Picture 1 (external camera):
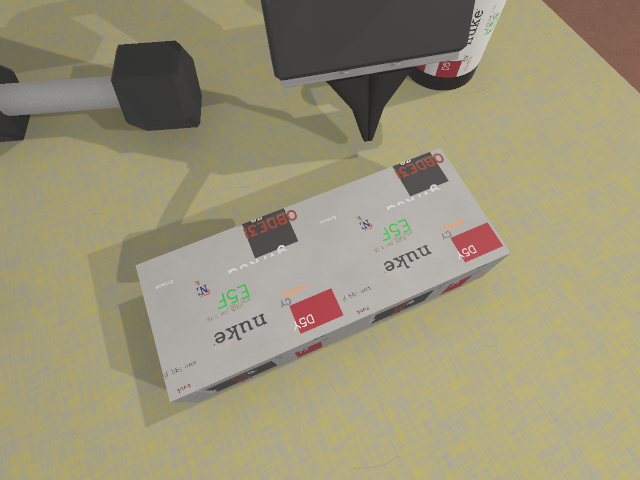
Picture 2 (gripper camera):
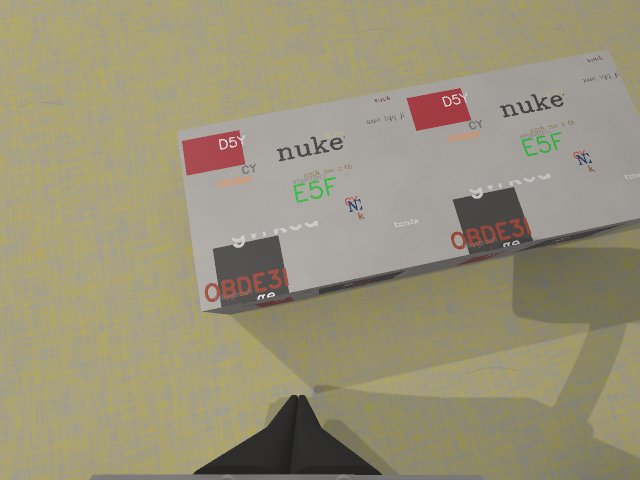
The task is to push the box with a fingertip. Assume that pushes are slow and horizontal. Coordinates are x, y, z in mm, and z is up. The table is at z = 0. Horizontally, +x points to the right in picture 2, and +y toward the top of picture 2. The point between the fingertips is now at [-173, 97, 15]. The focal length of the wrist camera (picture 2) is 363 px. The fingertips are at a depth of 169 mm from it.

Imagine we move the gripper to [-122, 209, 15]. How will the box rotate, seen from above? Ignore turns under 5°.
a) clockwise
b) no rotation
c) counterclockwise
a

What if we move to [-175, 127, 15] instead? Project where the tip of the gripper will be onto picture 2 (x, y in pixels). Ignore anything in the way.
[294, 336]

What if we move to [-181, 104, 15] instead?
[280, 388]
